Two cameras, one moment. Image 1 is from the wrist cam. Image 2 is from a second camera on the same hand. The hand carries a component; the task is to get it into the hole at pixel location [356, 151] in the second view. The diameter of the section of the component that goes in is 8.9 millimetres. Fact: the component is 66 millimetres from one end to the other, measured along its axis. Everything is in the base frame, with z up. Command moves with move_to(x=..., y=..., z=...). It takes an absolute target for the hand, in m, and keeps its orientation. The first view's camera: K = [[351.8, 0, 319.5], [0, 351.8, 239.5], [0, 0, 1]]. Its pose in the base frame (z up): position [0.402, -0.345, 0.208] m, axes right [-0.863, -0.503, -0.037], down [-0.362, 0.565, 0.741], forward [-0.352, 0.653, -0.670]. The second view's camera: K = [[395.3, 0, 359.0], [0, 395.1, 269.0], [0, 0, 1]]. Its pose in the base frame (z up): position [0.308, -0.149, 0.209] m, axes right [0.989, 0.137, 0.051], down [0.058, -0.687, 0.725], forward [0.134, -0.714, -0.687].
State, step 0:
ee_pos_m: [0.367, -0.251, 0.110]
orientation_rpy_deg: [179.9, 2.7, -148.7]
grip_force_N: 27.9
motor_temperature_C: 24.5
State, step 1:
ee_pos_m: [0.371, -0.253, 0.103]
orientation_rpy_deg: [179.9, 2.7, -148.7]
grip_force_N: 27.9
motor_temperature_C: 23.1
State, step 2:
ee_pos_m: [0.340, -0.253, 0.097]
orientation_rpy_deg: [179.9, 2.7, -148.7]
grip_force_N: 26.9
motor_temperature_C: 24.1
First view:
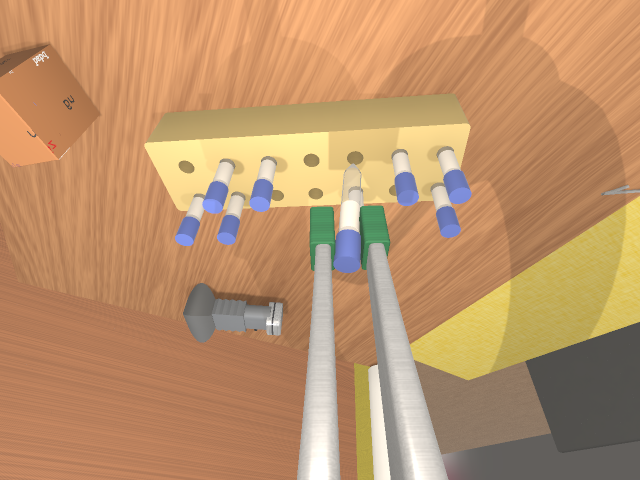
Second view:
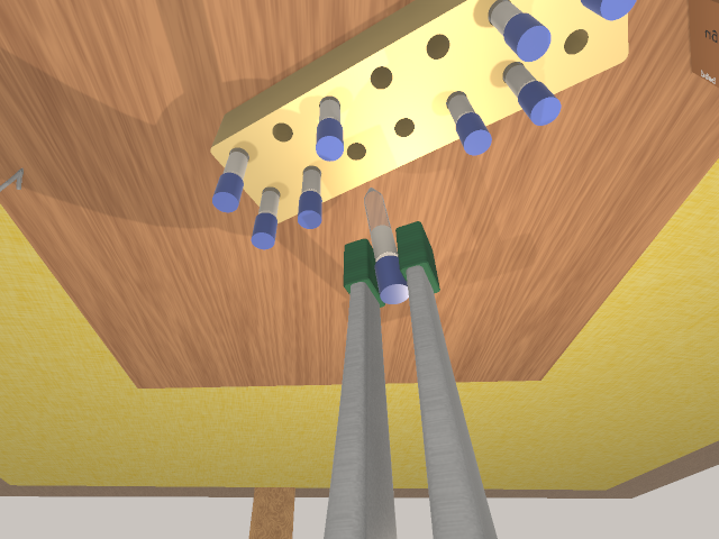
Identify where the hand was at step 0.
[0.367, -0.251, 0.110]
